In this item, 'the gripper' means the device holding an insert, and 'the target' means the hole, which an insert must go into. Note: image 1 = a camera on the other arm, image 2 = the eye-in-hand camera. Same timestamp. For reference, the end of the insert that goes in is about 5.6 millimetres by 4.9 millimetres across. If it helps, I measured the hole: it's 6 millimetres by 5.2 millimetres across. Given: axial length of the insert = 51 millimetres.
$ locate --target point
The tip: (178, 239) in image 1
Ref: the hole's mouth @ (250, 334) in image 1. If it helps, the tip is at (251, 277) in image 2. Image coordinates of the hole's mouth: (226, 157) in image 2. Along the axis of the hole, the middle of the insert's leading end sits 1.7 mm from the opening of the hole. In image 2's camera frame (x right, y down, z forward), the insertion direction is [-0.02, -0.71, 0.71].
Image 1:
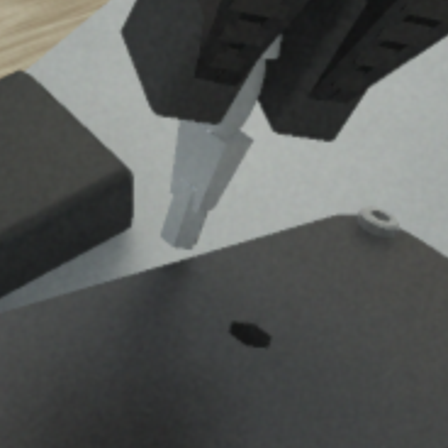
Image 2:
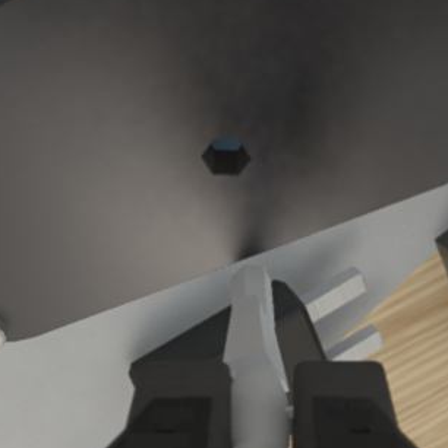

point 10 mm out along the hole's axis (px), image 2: (225, 208)
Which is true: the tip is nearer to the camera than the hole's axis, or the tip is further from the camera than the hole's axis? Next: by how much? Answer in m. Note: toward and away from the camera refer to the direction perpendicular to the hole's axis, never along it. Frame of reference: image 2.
further, 0.0192 m
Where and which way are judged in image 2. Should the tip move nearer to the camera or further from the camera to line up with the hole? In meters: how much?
nearer, 0.0192 m
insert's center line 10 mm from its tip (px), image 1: (199, 176)
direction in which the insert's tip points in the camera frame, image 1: [-0.27, 0.86, 0.43]
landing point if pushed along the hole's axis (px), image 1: (174, 250)
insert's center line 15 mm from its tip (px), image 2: (255, 359)
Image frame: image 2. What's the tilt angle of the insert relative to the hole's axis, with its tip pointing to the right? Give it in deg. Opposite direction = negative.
-2
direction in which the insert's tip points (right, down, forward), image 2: [-0.05, -0.71, 0.70]
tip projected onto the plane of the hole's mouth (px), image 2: (250, 269)
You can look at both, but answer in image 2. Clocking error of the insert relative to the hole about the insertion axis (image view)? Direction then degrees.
CW 5 deg
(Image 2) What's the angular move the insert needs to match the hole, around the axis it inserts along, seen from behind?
5 degrees counterclockwise
